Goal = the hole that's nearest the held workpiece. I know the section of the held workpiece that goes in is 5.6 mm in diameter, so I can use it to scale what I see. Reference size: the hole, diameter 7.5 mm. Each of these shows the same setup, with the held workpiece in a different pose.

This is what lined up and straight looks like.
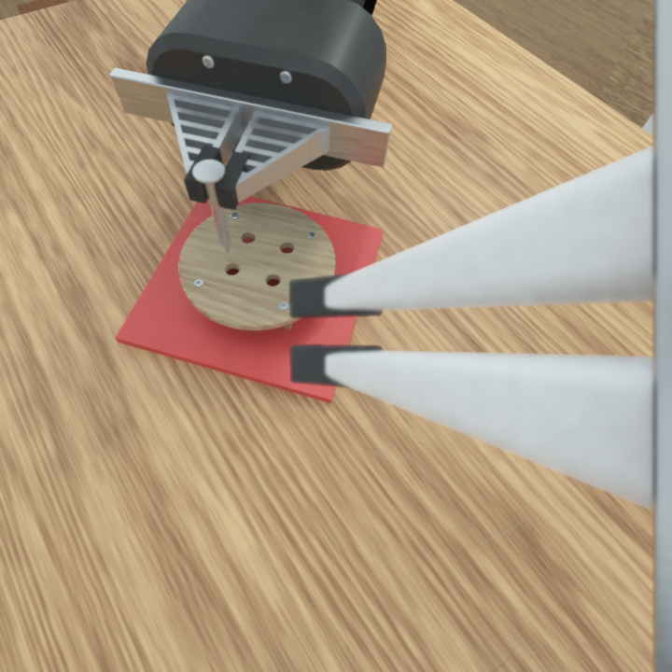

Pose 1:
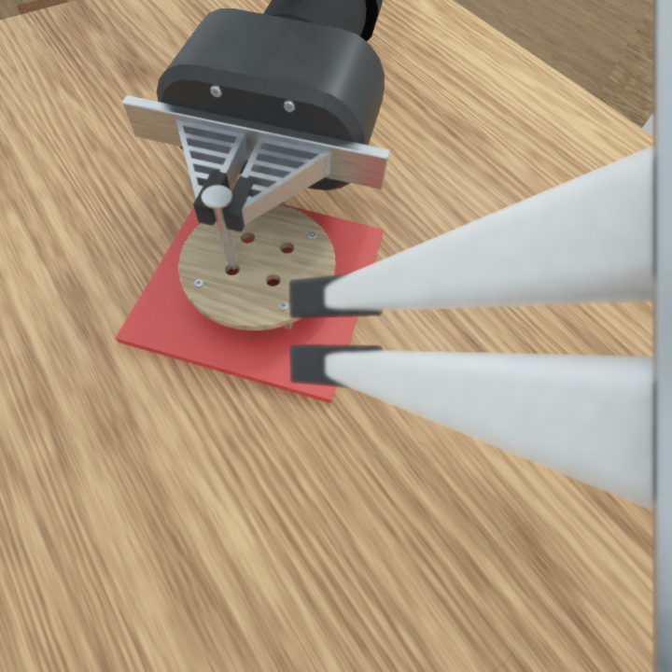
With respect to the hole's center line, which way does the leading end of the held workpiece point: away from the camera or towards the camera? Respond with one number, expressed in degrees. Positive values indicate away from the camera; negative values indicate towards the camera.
+0.1
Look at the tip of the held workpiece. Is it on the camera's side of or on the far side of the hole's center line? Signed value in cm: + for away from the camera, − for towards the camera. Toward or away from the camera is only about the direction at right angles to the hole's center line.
-0.04
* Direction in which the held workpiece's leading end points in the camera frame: [-0.05, 0.48, 0.87]

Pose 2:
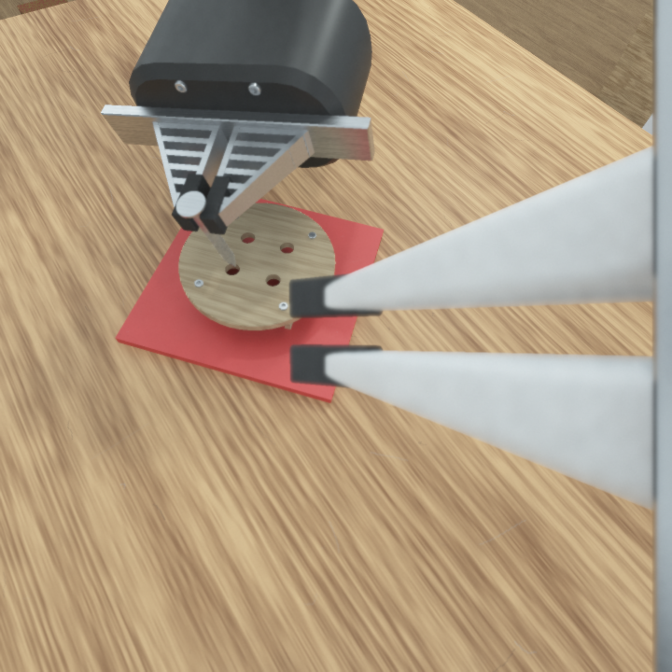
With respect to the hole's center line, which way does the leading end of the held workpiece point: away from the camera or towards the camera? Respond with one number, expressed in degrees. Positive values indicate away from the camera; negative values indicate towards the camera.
+3.5
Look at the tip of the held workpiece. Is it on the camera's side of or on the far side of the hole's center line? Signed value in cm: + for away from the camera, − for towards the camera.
-0.13
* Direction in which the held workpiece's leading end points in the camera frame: [0.16, 0.37, 0.92]

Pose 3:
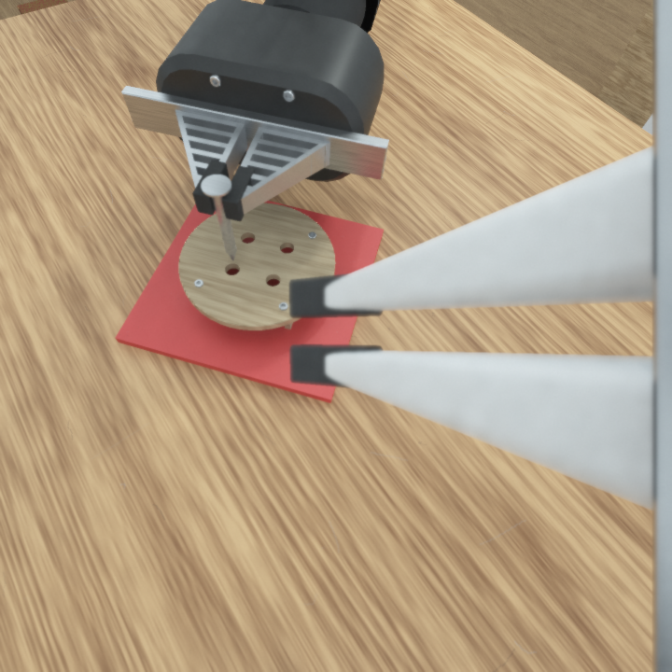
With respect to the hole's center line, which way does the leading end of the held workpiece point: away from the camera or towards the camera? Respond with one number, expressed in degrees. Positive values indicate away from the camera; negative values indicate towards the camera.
0.0
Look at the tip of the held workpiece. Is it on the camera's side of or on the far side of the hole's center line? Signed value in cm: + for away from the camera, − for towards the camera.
+0.35
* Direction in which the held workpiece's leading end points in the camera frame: [-0.05, 0.48, 0.87]

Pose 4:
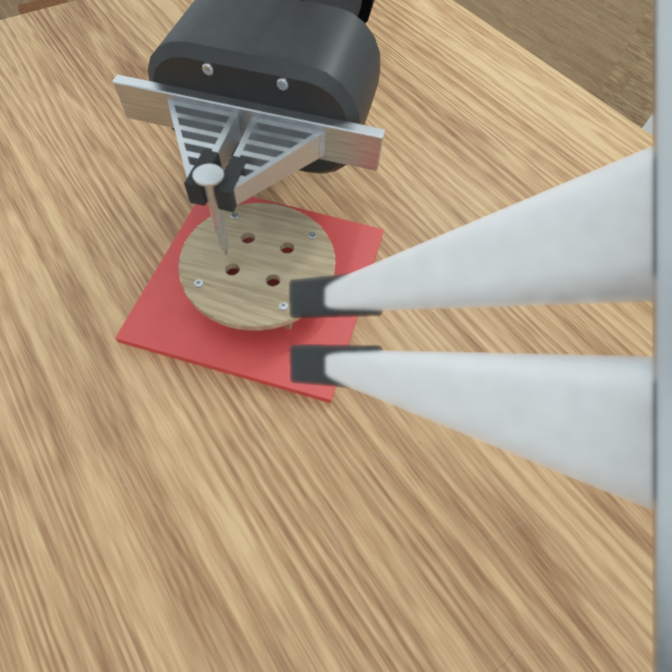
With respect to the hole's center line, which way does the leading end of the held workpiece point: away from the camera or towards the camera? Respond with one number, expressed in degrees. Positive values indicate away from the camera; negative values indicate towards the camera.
-1.3
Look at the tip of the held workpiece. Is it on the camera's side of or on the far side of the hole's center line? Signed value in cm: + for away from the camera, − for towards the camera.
+0.39
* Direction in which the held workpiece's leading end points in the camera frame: [-0.05, 0.51, 0.86]
